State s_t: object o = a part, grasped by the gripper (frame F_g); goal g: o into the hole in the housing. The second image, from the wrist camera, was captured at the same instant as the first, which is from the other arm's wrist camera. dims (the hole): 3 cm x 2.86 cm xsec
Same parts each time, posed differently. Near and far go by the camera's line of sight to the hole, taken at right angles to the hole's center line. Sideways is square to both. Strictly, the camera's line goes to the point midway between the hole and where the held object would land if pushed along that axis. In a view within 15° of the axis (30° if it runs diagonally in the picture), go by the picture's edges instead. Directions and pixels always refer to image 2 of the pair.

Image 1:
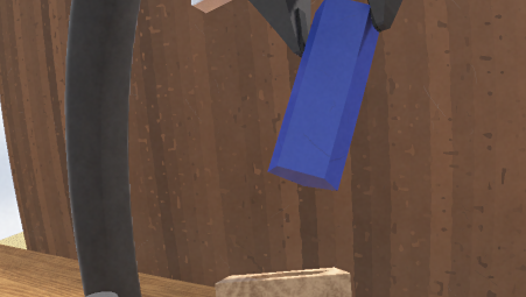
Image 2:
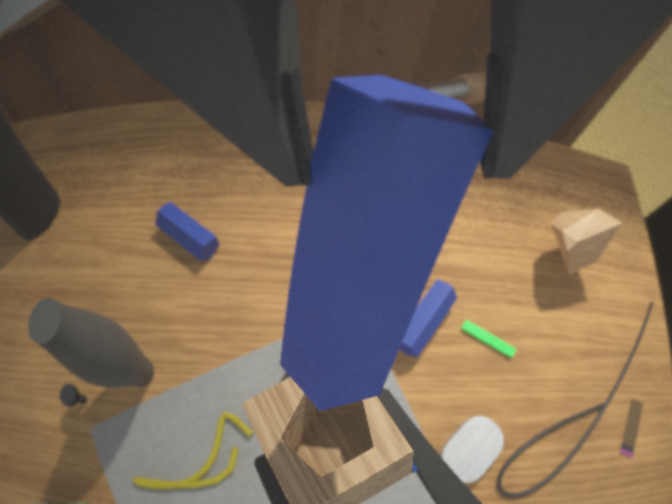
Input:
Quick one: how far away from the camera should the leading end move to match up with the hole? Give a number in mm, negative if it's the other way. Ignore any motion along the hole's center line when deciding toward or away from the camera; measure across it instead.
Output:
-1

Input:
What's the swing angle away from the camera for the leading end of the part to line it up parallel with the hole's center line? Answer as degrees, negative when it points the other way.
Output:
5

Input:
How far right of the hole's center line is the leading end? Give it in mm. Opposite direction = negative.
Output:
8

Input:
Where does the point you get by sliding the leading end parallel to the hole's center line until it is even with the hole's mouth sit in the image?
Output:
(349, 415)

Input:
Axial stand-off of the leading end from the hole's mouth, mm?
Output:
32 mm

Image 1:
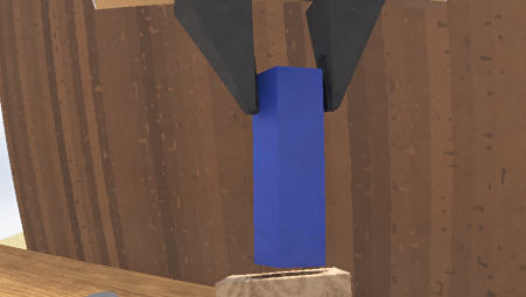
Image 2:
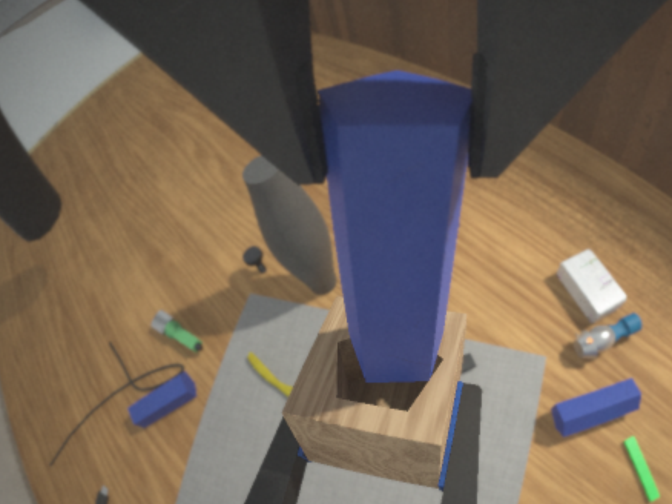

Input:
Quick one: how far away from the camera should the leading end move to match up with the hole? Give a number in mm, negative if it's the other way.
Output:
-3

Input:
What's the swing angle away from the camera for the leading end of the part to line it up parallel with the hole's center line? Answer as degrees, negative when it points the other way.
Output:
-6

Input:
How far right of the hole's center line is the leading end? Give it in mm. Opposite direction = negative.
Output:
4

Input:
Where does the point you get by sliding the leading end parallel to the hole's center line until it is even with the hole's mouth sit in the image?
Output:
(397, 353)

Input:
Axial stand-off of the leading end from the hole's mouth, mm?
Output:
3 mm

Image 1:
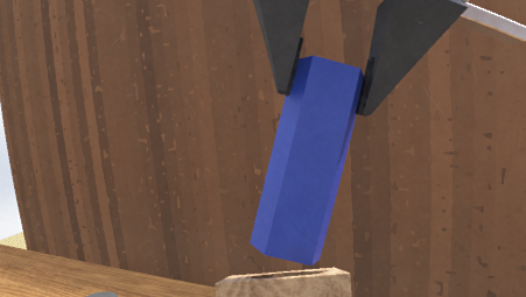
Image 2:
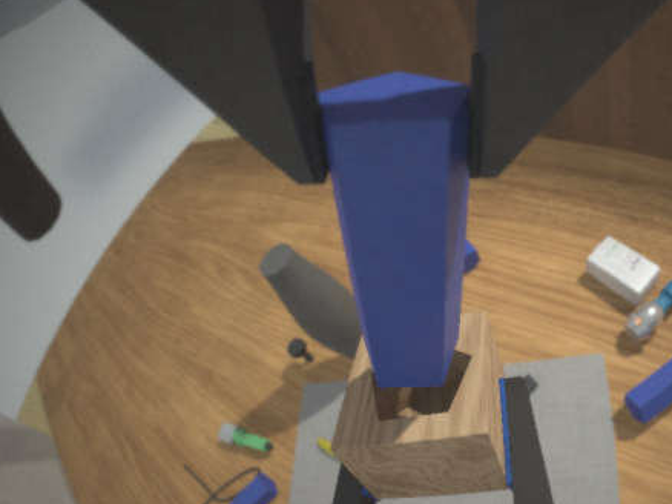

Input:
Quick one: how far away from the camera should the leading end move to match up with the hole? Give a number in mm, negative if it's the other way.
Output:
-3

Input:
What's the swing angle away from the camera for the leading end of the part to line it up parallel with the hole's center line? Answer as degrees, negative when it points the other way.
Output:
-17

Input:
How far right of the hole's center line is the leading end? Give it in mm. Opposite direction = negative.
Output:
2

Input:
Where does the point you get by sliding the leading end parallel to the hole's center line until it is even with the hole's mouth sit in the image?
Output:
(419, 369)

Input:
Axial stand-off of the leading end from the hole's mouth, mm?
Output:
7 mm

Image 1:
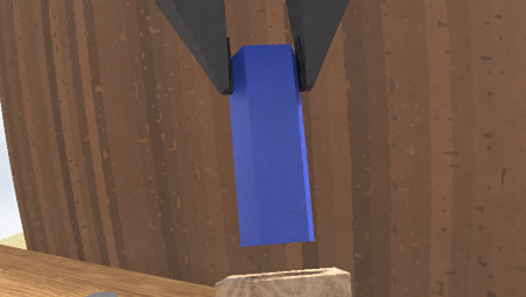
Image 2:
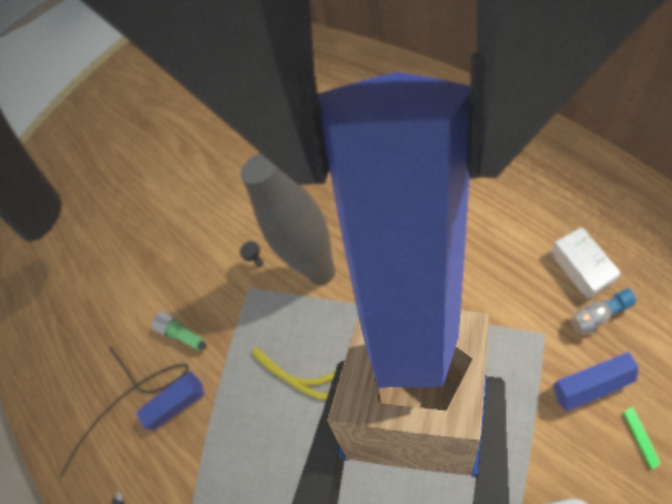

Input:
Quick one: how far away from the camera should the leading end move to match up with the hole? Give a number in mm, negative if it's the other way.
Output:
2

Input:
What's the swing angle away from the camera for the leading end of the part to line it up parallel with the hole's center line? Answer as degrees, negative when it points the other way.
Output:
0

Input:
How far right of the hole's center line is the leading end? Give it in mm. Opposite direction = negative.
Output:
-2

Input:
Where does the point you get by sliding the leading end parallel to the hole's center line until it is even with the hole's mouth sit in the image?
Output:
(412, 373)

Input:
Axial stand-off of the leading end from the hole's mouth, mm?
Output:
11 mm

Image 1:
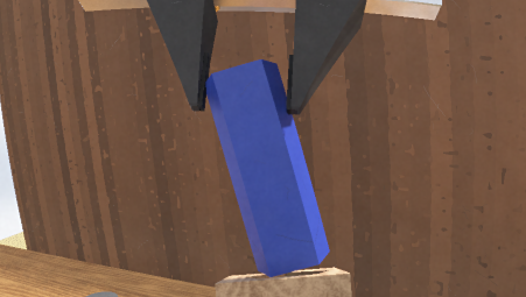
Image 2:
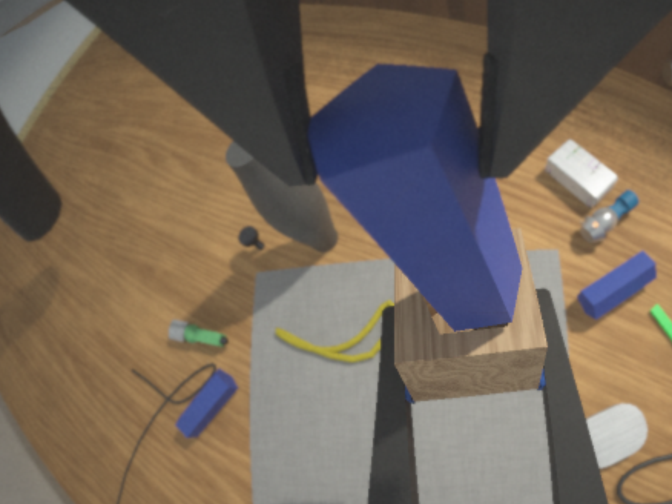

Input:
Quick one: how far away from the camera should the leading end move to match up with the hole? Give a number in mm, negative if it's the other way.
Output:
2

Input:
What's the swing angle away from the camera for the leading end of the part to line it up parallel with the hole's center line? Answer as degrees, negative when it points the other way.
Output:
-10

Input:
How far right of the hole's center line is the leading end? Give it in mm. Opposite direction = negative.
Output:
3

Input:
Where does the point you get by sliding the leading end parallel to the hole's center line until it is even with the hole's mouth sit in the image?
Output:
(479, 297)

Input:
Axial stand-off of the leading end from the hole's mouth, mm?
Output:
4 mm

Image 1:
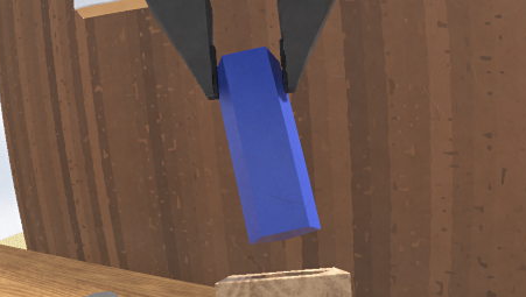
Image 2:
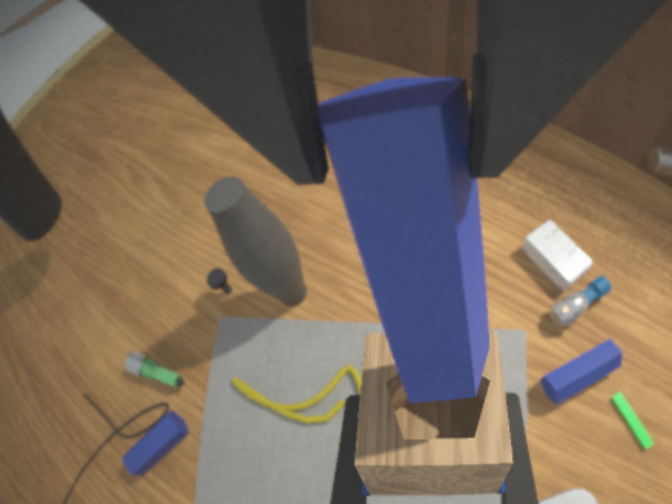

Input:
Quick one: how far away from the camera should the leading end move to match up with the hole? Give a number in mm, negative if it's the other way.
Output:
-2

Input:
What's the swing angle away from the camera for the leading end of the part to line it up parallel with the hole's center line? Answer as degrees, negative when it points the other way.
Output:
5

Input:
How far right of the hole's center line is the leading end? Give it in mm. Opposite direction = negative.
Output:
1

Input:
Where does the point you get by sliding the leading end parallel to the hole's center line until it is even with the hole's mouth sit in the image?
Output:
(440, 390)

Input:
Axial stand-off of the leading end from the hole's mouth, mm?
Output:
13 mm
